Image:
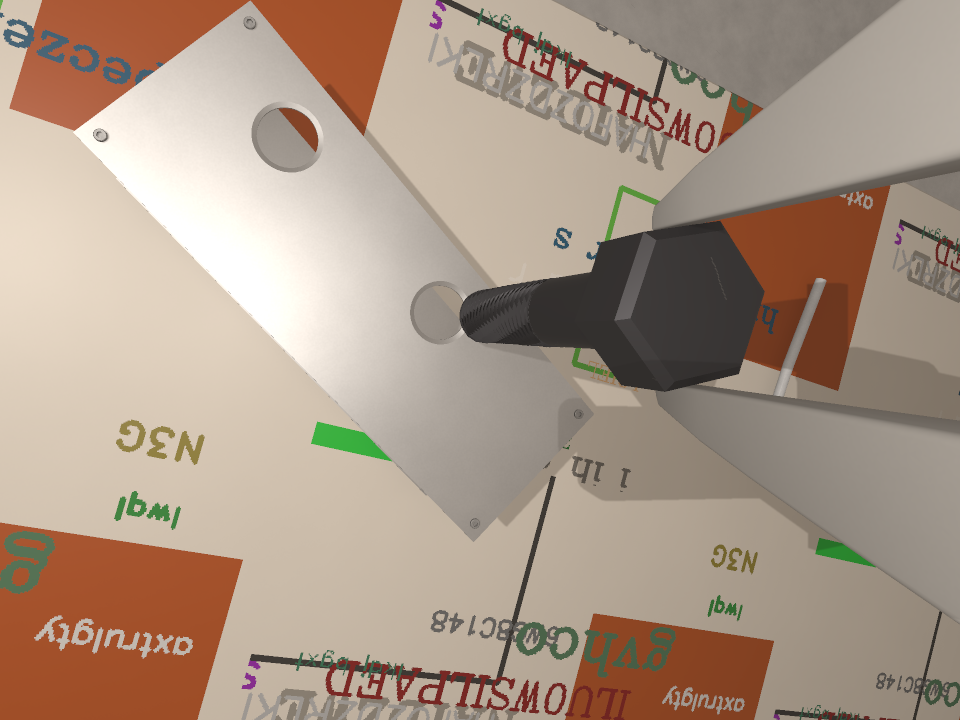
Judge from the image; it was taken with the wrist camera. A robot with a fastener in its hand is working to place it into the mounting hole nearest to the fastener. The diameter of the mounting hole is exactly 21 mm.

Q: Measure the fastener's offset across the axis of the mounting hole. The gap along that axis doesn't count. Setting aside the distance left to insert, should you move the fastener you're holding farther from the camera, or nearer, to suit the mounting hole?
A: Nearer
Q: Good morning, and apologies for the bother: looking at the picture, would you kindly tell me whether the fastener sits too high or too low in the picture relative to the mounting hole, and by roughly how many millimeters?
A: Too low, by 2 mm
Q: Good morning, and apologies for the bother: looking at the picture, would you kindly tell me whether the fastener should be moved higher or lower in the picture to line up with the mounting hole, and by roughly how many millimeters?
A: Higher, by 2 mm
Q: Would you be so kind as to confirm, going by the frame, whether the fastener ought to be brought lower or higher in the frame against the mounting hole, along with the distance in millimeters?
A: Higher, 2 mm
